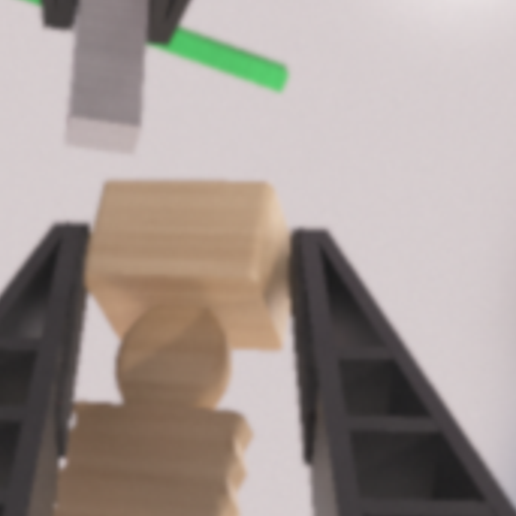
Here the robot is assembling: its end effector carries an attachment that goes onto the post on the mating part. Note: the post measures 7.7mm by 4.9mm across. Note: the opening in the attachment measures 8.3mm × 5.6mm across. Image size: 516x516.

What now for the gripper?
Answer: Swing the attachment's rear end 9° to the right and 4° nearer to the camera, pivoting on its leading end. Twist it 25° clockwise, as seen from its rear end. Move the attachment 10.8 mm to the left and 2.5 mm further from the camera. Then push it straight on.

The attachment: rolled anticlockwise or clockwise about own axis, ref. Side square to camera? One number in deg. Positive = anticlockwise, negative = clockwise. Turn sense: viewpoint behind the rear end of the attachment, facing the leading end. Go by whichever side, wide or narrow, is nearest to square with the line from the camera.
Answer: +19

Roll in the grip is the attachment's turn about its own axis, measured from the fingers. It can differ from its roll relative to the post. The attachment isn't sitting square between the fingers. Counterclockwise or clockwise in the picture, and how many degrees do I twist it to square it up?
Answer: Clockwise, 15°

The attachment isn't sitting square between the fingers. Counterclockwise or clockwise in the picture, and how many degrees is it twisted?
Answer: Counterclockwise, 15°

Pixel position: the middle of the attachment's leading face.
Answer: (202, 219)

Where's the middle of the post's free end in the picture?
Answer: (102, 136)

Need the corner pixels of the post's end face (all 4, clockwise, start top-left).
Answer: (70, 117), (141, 127), (134, 155), (64, 145)

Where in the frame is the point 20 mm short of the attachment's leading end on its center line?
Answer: (167, 397)

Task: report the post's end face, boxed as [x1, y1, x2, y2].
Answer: [64, 117, 141, 155]

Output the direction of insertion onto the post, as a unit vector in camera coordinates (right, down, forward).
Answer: [0.03, -0.84, 0.54]

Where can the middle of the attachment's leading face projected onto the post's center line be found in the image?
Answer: (96, 227)

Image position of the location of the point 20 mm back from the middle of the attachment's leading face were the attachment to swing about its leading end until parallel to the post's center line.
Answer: (199, 394)
